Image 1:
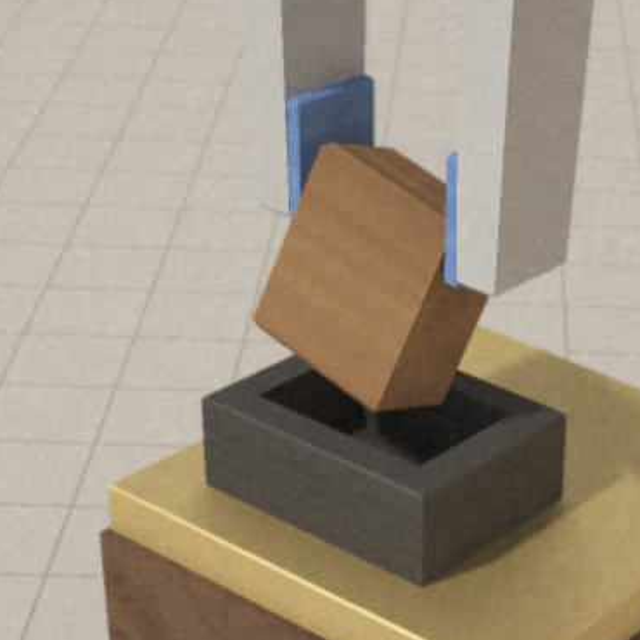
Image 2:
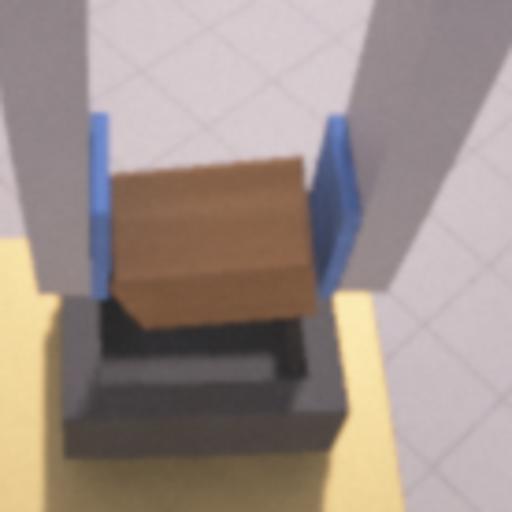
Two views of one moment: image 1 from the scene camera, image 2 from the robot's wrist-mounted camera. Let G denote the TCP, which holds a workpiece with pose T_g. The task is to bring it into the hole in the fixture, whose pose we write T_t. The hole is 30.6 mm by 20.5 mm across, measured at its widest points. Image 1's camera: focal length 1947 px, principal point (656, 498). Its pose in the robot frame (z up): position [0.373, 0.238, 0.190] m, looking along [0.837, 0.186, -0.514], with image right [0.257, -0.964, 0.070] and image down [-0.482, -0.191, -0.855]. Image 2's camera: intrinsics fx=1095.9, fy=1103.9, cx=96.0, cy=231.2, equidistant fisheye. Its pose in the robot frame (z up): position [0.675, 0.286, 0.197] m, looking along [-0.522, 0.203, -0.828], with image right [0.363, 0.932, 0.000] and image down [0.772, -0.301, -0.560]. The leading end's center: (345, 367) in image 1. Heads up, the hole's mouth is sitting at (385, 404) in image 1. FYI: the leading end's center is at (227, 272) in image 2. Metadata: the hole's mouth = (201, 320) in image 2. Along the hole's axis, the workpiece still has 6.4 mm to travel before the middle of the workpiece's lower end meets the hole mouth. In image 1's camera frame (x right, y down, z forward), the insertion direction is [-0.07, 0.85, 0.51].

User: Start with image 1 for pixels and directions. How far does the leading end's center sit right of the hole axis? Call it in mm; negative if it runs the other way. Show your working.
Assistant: Leading end at (345, 367), hole at (385, 404)
Gap along the axis ≈ 6.4 mm
Pushed straight in, it lands at (345, 406)
Its miss has a component of 39.3 px left
Scale that way ≈ 7.01 px/mm
Offset = 39.3 / 7.01 = 5.6 mm
=> -5.6

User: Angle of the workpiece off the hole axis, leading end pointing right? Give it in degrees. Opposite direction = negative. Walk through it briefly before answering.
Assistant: Leading end at (345, 367)
20 mm back along its center line: (397, 242)
If it were straight, that would be at (343, 237)
The difference has a component of 54.1 px right
At about 7.33 px/mm, that's 54.1 / 7.33 = 7.4 mm
Its back end leans asin(7.4 / 20) = 22° that way, so its leading end points left
=> -22
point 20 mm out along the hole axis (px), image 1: (384, 278)
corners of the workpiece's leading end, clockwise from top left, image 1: (259, 327), (319, 325), (430, 406), (373, 411)
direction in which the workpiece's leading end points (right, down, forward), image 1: [-0.42, 0.84, 0.35]
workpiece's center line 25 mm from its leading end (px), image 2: (209, 228)
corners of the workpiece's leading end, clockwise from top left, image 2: (148, 236), (302, 222), (309, 310), (152, 322)
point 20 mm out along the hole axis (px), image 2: (213, 246)
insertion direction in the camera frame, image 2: [0.00, 0.56, 0.83]
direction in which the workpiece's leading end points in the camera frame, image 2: [0.20, 0.25, 0.95]
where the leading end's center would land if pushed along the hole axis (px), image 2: (223, 295)

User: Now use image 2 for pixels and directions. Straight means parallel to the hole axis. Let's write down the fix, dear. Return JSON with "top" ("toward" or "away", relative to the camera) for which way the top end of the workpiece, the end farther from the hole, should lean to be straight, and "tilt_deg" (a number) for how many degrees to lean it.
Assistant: {"top": "away", "tilt_deg": 21}

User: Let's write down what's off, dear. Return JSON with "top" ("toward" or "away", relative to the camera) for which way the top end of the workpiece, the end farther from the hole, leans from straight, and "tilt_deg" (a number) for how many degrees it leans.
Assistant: {"top": "toward", "tilt_deg": 21}
